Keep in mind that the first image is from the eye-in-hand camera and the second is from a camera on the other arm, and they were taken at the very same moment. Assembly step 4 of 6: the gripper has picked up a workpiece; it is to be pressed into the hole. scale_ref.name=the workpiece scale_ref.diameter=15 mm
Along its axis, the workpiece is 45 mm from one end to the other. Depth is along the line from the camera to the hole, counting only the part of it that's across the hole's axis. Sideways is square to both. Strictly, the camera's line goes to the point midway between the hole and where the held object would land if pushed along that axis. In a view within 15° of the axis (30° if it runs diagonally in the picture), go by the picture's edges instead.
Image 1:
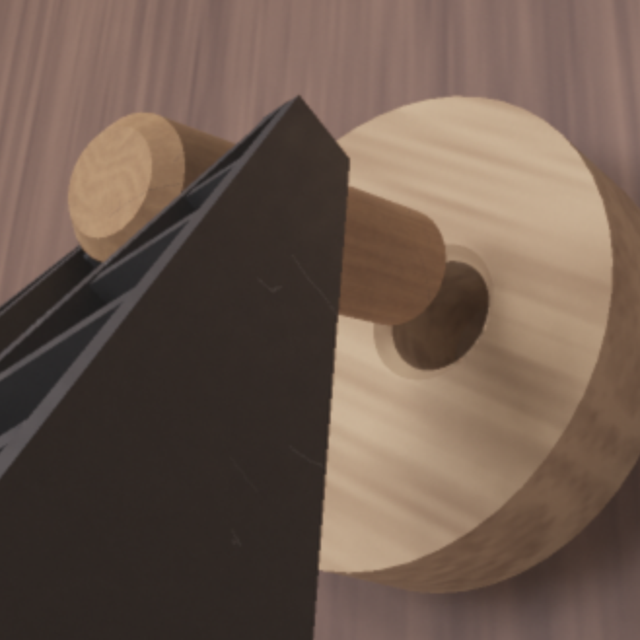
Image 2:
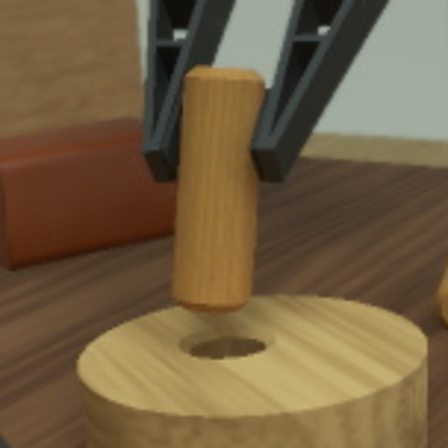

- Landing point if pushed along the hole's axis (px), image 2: x=213, y=345
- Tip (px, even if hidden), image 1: x=406, y=269
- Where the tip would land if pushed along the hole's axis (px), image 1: x=441, y=289
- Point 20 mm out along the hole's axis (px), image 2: x=220, y=241
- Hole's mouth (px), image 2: x=227, y=341

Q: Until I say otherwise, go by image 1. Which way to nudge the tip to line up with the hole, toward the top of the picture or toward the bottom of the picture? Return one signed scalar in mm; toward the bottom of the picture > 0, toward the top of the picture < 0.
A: 2.9

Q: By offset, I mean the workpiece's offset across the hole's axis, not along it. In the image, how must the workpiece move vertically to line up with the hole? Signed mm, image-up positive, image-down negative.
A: -2.9 mm

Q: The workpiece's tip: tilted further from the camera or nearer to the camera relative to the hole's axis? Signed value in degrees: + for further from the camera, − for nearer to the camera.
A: 5
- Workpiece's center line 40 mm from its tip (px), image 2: x=223, y=97
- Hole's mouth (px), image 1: x=432, y=310
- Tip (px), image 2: x=210, y=307
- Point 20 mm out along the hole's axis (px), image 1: x=334, y=255
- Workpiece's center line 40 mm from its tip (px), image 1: x=154, y=194

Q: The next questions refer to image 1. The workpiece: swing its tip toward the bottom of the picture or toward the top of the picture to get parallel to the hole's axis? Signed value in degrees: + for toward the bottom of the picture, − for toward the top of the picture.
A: 9

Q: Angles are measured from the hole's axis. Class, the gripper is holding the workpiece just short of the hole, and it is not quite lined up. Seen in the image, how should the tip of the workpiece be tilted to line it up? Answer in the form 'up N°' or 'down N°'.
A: down 9°
